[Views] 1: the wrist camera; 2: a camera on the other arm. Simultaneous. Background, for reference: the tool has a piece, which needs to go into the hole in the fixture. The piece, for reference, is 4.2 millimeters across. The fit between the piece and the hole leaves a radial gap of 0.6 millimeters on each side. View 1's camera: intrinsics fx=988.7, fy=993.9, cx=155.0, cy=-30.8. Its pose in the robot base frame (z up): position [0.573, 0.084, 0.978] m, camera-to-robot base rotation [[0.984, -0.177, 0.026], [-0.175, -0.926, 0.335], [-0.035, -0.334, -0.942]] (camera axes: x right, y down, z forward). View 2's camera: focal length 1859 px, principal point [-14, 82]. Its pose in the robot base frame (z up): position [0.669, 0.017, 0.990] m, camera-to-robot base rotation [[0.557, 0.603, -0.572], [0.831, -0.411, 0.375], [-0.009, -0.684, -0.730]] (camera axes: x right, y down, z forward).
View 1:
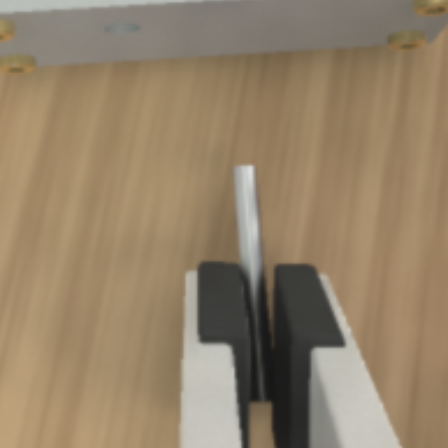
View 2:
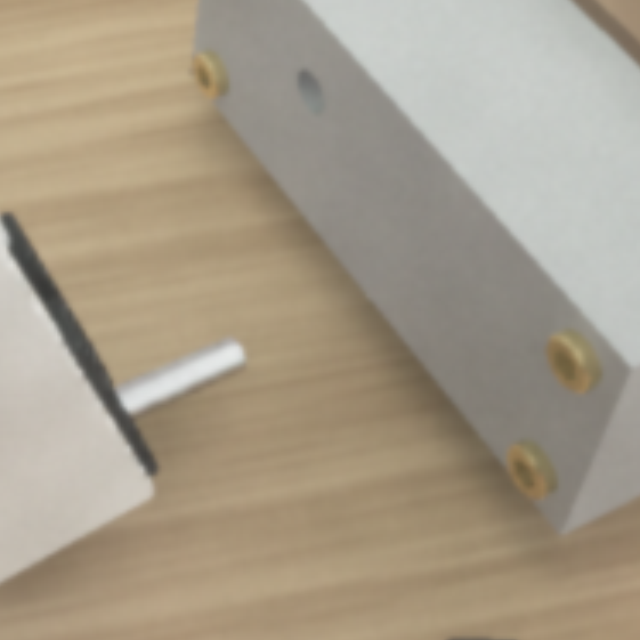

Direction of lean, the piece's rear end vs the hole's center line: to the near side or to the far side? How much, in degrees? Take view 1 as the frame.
0°
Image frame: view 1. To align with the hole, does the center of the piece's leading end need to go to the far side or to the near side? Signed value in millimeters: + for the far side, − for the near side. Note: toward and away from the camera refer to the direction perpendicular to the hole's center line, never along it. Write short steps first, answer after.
View 1: tip at [243, 167], hole at [122, 28]
View 2: tip at [235, 353], hole at [310, 92]
Let g be the gap along the axis, d the offset away from view 1's camera, and s the offset to the right in view 1
s ≈ 17.2 mm
In view 1 it looks 22.6 mm out along the axis: 0.96 g + 0.28 d - 0.02 s = 22.6
In view 2 it looks 23.6 mm across the axis (down is positive): 0.59 d + 0.81 s = 23.6
Solving: g = 19.1 mm, d = 16.4 mm
So: -16.4
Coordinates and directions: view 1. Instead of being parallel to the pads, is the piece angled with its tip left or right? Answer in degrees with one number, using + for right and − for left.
-5
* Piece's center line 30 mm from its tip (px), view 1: [260, 373]
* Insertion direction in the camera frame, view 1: [-0.05, -0.94, 0.34]
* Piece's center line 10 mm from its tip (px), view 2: [157, 388]
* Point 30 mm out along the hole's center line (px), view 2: [76, 185]
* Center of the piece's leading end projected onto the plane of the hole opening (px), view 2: [378, 290]
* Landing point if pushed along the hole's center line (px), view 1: [234, 50]
